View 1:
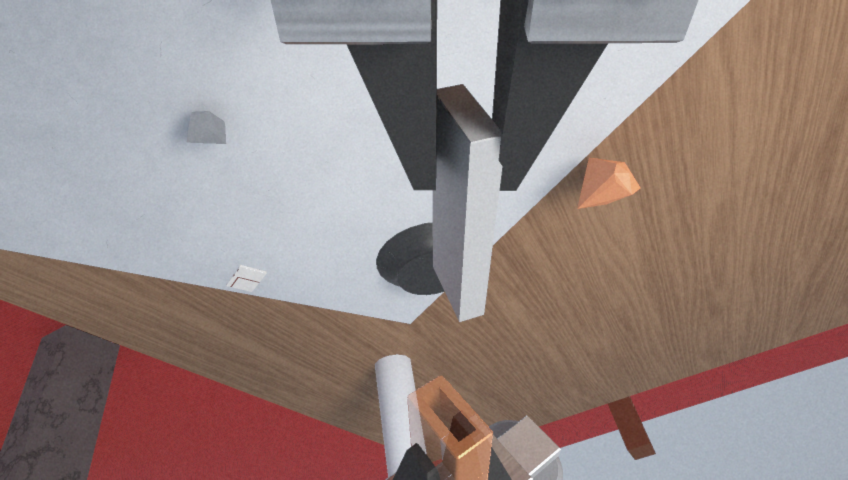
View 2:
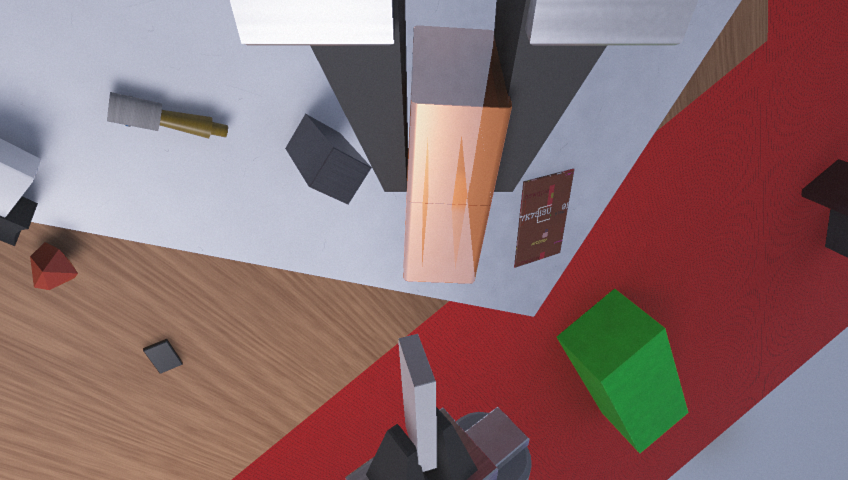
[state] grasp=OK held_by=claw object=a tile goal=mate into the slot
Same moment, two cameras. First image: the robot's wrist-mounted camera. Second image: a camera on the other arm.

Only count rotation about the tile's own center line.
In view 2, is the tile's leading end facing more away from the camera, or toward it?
toward
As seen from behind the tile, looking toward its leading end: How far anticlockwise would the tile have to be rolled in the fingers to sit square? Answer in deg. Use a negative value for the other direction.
-21
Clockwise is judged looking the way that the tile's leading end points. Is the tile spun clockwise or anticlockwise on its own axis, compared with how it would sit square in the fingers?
anticlockwise
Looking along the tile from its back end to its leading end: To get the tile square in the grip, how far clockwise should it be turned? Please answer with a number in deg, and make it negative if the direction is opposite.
21
